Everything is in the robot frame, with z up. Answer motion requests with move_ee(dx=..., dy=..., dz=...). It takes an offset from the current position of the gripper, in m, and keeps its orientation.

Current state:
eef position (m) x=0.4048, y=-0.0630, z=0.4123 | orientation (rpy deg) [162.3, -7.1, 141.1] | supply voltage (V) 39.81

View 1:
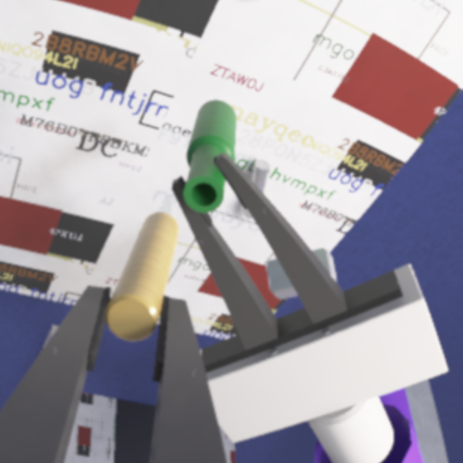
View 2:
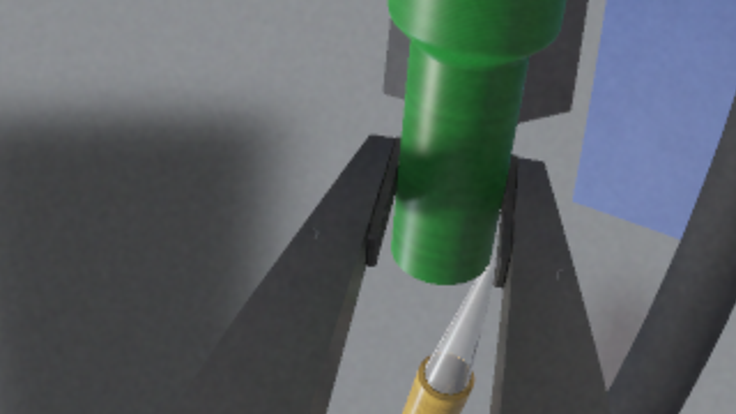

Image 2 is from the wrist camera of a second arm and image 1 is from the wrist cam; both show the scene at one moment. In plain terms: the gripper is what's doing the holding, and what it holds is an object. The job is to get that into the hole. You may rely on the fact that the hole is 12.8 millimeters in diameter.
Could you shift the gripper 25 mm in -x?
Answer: move_ee(dx=-0.0250, dy=0.0000, dz=0.0000)
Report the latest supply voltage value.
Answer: 39.81 V
